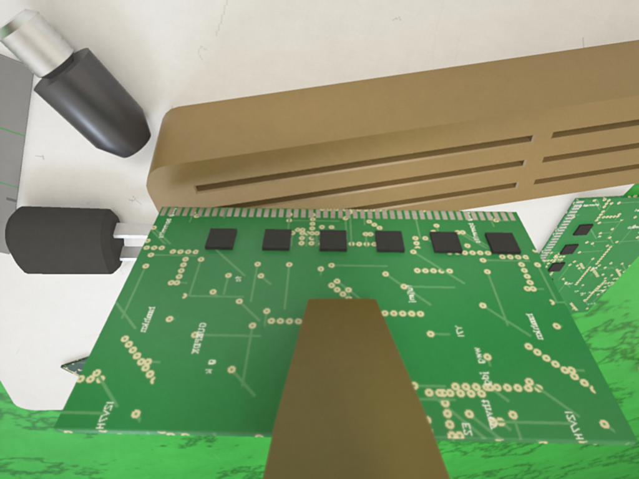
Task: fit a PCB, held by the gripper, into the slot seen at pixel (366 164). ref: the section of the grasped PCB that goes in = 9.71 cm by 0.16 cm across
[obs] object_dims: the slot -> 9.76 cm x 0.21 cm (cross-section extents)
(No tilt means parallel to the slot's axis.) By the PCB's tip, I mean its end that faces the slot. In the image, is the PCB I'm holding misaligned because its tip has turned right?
Yes

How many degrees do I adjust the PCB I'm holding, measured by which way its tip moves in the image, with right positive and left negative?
-7°

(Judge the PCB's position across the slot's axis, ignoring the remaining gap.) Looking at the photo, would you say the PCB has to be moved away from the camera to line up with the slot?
No

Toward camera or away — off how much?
3 mm away from the camera.

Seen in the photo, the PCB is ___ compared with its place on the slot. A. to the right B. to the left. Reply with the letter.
B

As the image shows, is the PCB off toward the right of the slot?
No

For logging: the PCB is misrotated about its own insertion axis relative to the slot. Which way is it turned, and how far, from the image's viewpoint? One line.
clockwise 5 degrees

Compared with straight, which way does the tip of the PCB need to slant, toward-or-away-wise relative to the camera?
Toward the camera

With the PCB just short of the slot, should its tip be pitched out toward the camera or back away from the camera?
Out toward the camera
